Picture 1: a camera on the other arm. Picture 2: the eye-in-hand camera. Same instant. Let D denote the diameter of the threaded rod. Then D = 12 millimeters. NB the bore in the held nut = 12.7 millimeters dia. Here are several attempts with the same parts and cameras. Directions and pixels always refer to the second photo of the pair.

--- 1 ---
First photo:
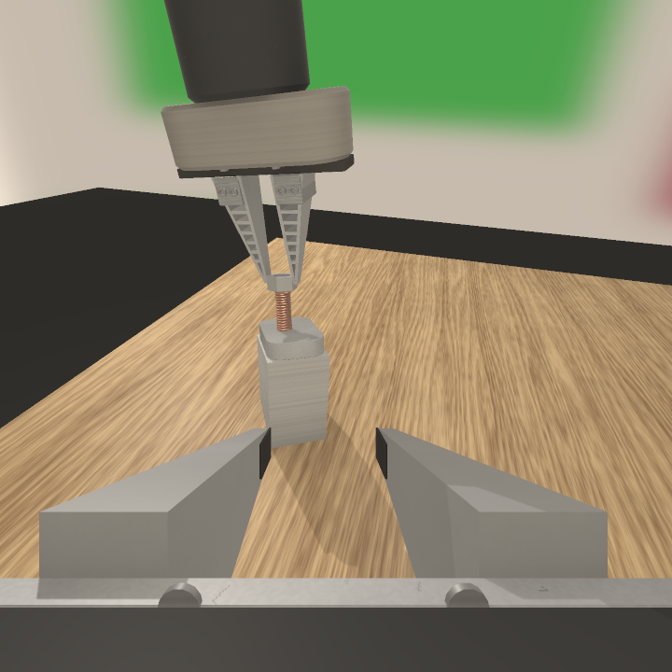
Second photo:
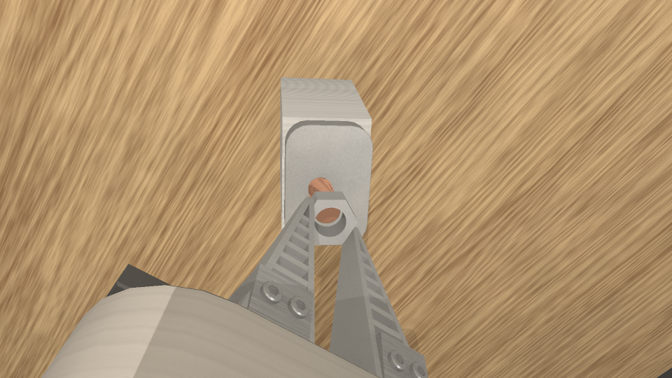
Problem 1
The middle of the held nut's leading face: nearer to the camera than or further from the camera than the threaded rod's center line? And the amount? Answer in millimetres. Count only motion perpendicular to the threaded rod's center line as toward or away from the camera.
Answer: 0.0 mm
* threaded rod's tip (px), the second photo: (327, 211)

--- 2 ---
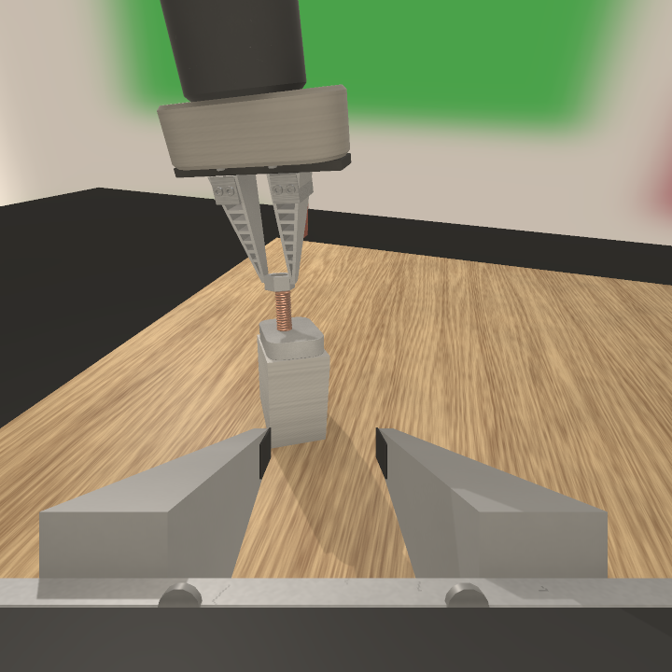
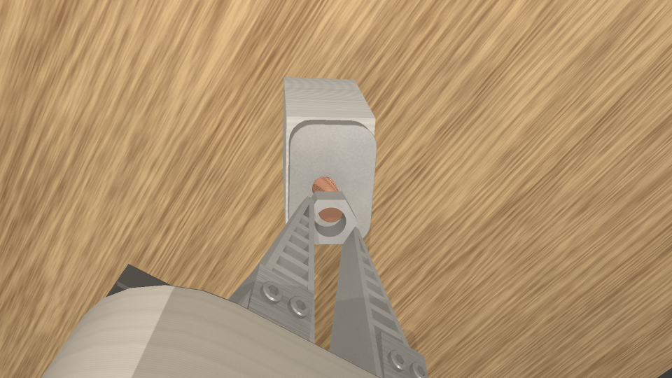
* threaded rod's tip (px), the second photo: (331, 210)

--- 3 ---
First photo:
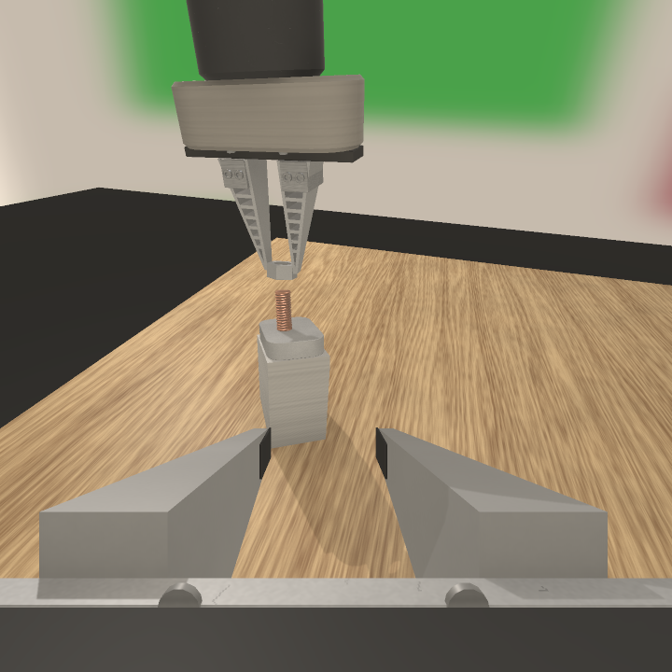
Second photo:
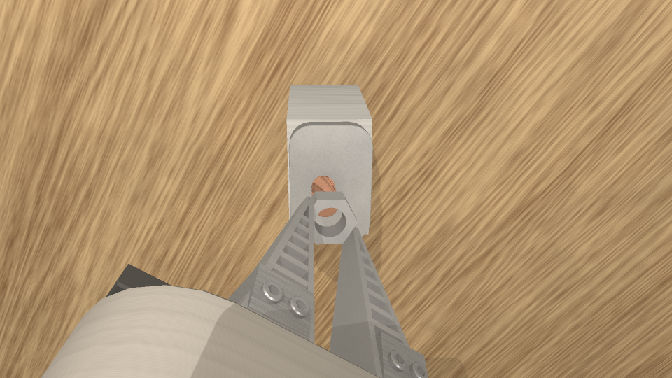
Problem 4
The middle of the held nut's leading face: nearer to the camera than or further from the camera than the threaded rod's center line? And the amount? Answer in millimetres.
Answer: nearer, 0.2 mm
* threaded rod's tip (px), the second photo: (325, 205)

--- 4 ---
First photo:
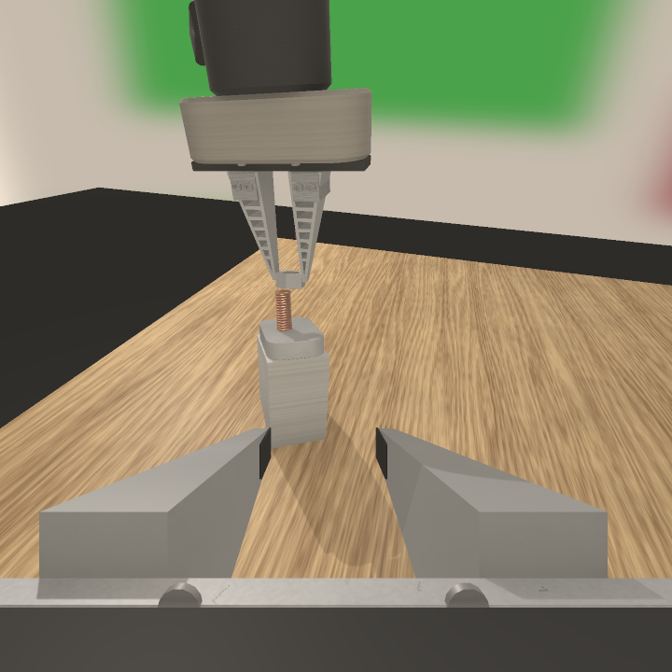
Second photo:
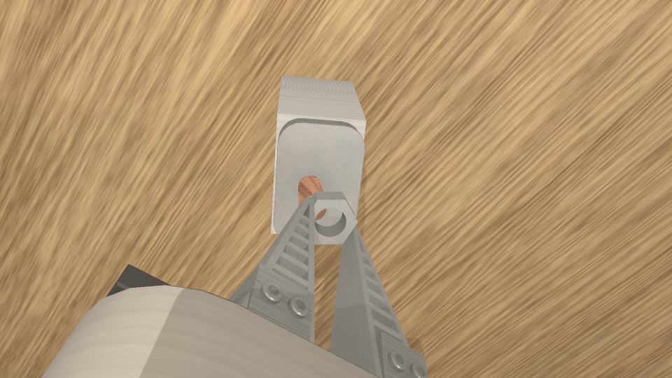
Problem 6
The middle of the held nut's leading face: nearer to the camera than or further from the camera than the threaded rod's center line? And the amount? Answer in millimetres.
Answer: further, 1.5 mm
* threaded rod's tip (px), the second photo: (312, 208)

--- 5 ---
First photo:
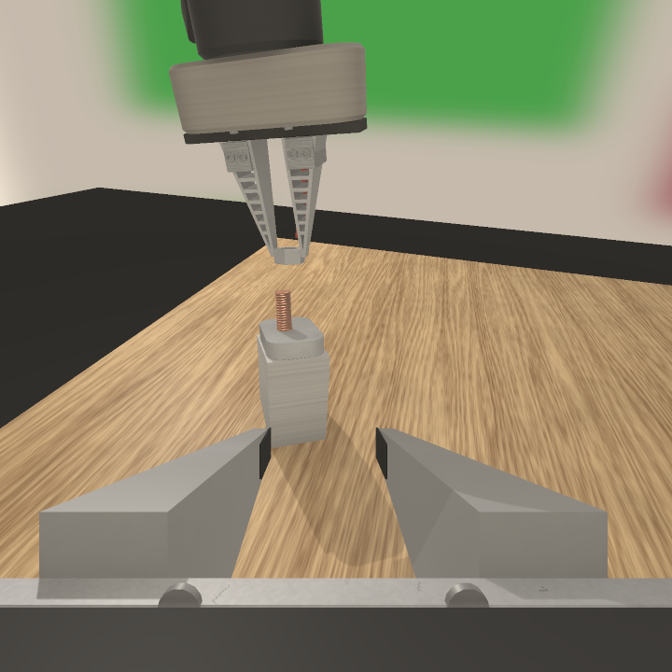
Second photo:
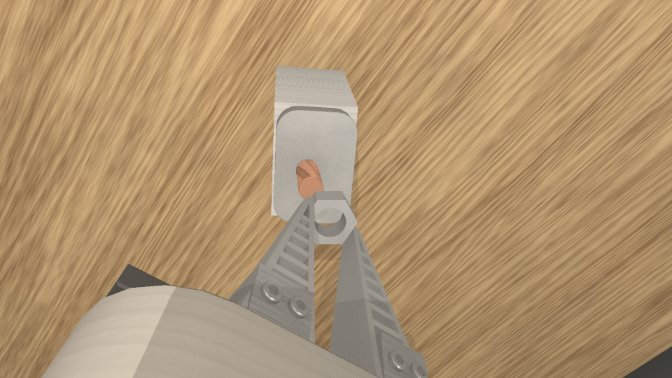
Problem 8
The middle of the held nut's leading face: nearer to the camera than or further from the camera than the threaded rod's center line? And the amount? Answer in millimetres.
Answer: further, 4.0 mm
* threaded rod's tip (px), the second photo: (311, 189)
